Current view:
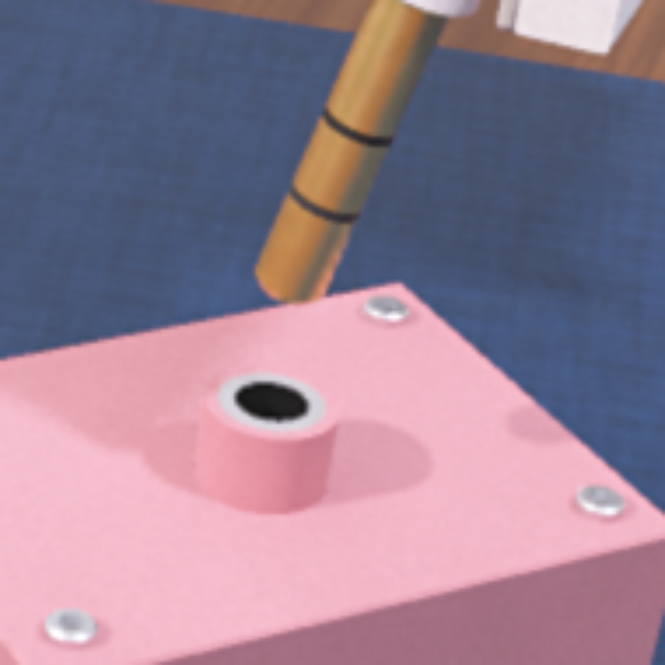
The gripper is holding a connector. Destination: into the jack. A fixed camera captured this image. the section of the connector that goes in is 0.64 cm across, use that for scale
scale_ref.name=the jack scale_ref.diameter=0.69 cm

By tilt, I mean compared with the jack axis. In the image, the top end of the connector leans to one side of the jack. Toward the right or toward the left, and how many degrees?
Toward the right, 13°
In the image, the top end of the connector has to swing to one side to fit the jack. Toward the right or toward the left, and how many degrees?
Toward the left, 13°
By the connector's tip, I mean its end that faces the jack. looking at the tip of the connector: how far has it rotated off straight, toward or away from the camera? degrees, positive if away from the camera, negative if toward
-4°
